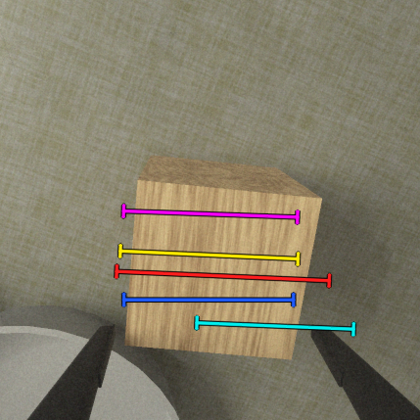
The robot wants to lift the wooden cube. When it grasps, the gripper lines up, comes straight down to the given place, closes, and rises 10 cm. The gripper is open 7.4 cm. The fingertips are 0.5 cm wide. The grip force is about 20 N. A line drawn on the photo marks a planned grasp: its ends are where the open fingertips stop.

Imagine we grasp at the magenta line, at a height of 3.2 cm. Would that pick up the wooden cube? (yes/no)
yes
